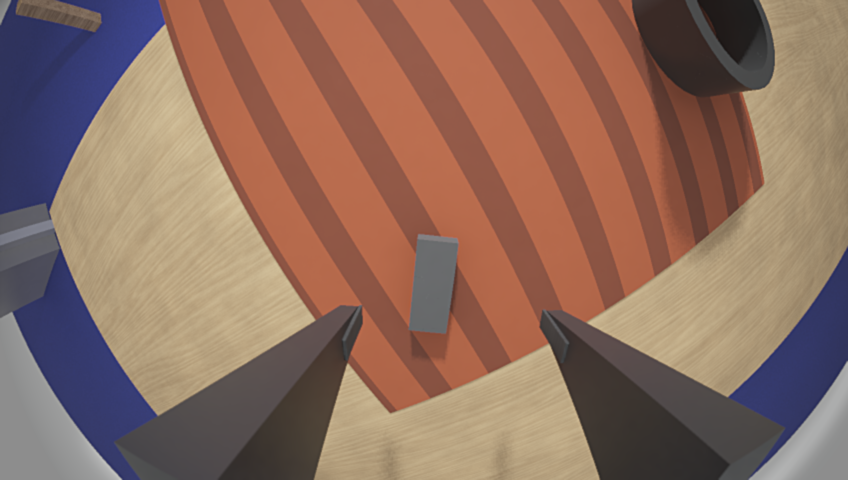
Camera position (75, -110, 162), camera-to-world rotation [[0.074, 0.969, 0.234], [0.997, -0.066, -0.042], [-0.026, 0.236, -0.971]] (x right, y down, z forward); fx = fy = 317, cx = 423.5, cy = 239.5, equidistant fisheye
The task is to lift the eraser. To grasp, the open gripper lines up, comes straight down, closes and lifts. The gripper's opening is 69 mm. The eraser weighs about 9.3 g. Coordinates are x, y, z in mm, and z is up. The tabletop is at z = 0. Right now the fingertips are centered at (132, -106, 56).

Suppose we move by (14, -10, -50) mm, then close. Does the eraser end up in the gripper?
Yes.

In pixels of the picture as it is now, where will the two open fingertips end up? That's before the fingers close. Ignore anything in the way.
(367, 296) and (494, 300)
